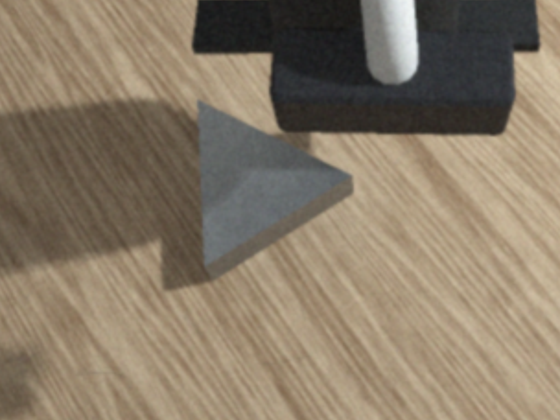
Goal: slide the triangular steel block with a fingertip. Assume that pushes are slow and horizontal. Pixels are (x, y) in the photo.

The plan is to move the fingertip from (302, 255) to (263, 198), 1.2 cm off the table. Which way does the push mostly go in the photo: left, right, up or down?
up

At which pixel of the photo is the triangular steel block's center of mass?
(254, 186)

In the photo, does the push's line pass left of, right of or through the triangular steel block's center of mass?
Through it

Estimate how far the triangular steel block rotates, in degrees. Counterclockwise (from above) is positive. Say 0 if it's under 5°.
0
